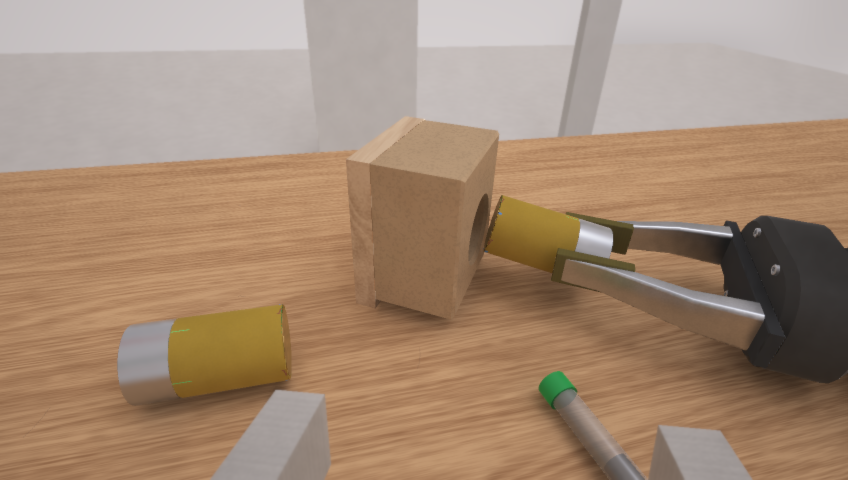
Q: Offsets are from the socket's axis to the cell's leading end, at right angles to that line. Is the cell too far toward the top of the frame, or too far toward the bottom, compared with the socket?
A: Too far toward the top
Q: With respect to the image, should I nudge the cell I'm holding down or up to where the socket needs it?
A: down
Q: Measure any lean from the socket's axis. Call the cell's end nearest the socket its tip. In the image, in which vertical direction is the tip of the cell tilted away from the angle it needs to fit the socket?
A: Up
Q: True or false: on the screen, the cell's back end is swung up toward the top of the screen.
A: False
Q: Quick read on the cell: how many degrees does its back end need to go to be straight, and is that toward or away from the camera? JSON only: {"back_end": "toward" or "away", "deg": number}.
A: {"back_end": "toward", "deg": 13}
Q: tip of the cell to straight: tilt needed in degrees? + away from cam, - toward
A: +13°
